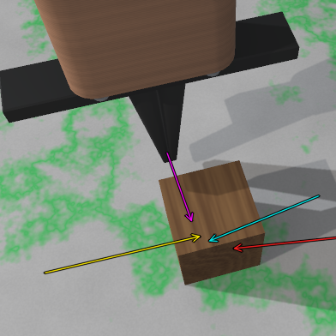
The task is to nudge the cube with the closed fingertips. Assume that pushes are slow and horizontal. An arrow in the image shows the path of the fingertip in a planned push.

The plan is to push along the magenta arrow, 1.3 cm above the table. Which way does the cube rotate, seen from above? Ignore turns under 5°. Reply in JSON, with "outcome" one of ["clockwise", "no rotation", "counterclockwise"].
{"outcome": "counterclockwise"}
